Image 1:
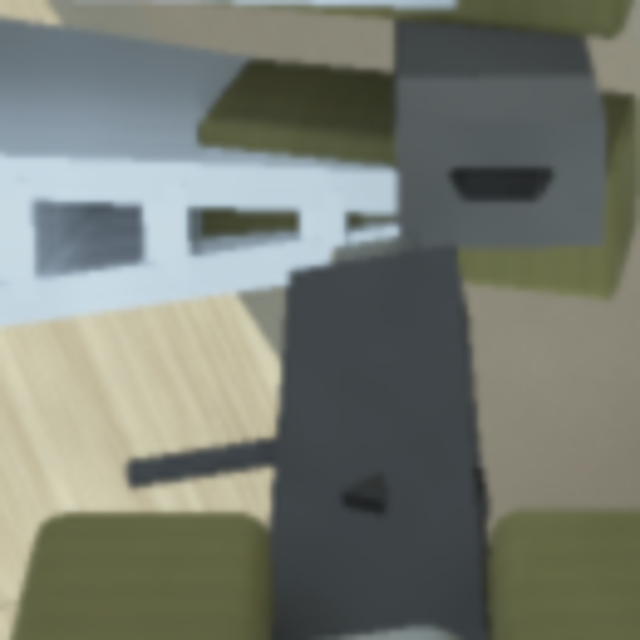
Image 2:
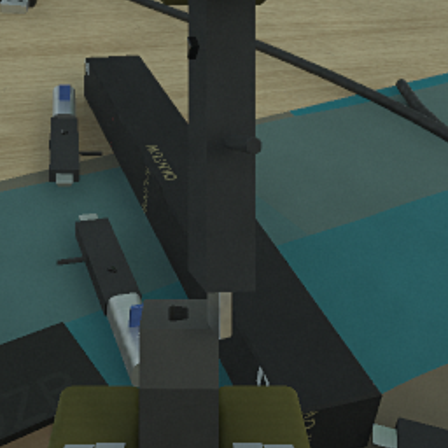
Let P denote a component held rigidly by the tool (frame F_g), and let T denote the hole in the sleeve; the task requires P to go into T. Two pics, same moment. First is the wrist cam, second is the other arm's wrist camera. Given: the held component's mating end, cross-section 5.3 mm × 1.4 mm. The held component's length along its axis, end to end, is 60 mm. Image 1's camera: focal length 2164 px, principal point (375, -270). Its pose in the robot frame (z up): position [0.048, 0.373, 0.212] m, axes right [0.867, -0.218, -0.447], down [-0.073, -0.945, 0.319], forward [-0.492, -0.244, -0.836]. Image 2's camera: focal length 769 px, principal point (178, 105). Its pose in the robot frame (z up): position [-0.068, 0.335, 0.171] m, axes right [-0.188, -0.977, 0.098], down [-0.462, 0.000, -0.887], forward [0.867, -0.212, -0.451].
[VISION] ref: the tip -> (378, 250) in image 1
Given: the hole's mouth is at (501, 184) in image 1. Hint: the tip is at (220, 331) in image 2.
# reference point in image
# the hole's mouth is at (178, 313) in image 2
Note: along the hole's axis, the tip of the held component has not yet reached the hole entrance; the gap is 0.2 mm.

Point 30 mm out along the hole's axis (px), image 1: (541, 499)
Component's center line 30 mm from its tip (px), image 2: (220, 21)
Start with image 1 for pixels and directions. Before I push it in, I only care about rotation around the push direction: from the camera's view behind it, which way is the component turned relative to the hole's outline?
Counterclockwise
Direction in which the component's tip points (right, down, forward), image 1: [0.00, -0.25, 0.97]
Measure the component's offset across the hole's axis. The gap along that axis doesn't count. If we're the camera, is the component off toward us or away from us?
away from us
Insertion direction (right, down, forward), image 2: [0.00, 1.00, 0.00]
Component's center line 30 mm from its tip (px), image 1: (380, 583)
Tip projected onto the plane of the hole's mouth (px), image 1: (378, 249)
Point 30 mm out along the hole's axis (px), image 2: (178, 29)
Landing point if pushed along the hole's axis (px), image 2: (220, 332)
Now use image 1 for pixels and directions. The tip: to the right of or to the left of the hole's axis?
Left
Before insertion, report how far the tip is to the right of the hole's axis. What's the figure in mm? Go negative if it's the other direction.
-7
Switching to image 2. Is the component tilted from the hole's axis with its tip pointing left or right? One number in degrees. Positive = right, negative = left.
0
